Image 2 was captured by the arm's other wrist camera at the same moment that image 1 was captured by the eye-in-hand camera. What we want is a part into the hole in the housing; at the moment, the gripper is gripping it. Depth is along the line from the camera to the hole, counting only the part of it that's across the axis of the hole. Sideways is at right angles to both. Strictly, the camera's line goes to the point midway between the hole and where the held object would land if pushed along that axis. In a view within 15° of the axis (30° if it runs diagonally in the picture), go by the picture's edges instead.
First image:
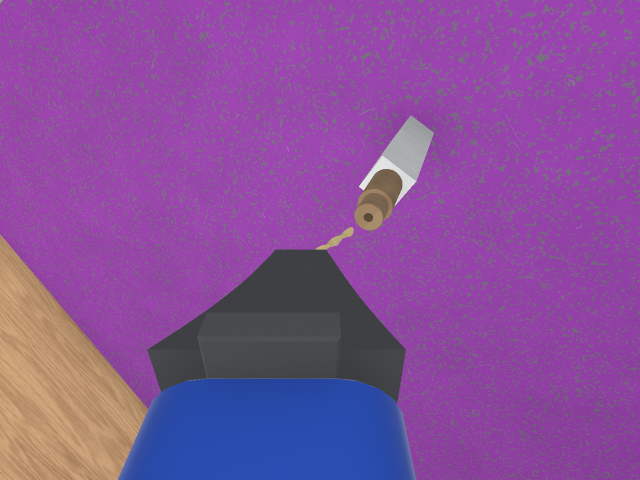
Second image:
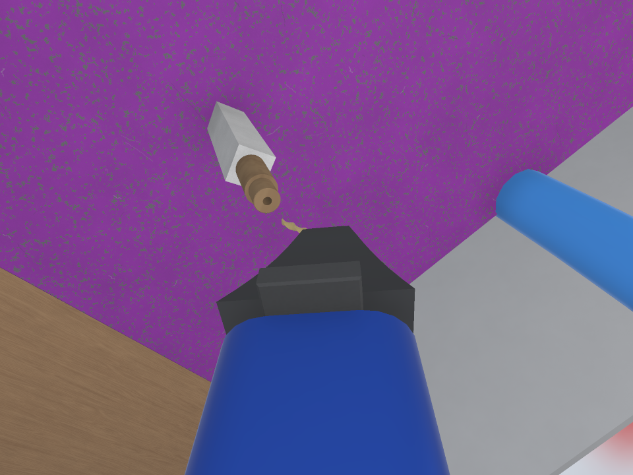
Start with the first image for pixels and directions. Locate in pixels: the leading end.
(352, 230)
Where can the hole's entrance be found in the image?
(368, 217)
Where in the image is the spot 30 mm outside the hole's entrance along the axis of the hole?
(351, 248)
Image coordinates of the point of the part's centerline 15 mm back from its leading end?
(328, 245)
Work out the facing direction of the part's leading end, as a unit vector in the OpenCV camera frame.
[0.68, -0.42, 0.60]
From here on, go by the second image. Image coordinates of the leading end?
(282, 222)
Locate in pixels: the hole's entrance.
(267, 201)
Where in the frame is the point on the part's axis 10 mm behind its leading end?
(296, 227)
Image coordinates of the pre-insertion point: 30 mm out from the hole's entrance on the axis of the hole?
(281, 229)
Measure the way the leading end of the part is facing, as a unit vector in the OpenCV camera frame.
[-0.66, -0.29, 0.70]
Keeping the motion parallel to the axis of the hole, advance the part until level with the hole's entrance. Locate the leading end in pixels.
(273, 204)
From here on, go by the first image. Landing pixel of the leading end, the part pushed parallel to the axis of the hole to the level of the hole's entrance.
(363, 211)
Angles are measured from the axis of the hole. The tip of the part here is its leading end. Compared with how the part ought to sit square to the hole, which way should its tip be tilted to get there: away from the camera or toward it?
Away from the camera
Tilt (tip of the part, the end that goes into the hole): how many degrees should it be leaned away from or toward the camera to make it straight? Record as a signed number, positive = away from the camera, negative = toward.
13°
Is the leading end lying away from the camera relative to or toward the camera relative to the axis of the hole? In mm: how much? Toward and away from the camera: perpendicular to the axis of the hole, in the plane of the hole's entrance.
toward, 1 mm
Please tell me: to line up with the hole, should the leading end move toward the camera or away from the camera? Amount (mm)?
away, 1 mm
